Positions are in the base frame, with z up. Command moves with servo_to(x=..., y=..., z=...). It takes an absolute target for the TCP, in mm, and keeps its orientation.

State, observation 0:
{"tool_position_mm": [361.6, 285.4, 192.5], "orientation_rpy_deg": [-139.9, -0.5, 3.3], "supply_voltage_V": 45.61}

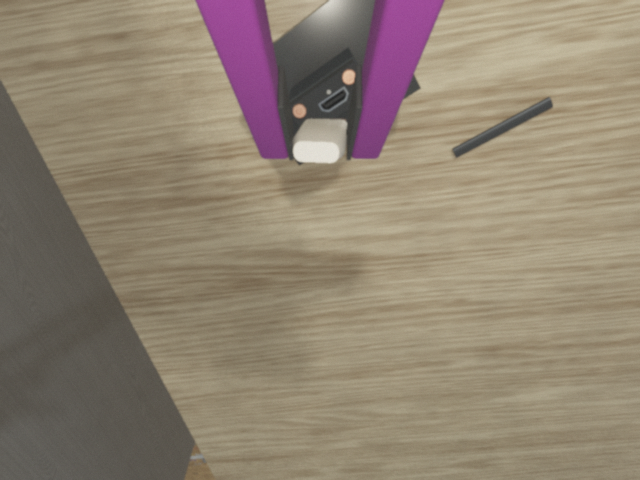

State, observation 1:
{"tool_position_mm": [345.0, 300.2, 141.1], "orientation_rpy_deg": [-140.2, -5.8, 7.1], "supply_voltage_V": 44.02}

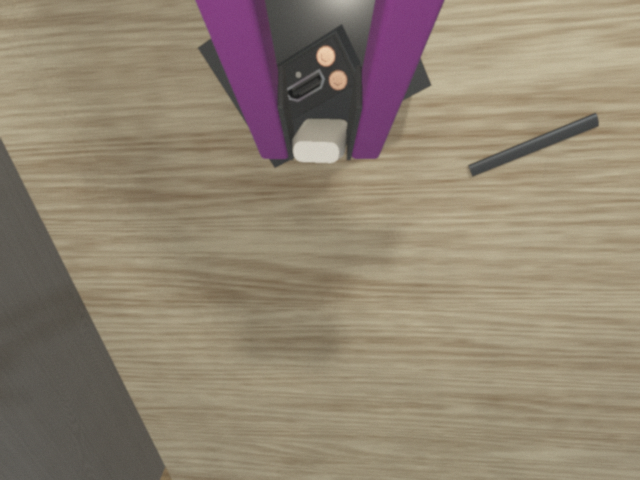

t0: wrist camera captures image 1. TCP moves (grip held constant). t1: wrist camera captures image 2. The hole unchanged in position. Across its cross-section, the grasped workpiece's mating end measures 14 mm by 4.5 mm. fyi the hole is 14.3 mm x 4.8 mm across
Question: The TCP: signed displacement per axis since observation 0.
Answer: [-16.6, 14.8, -51.4]
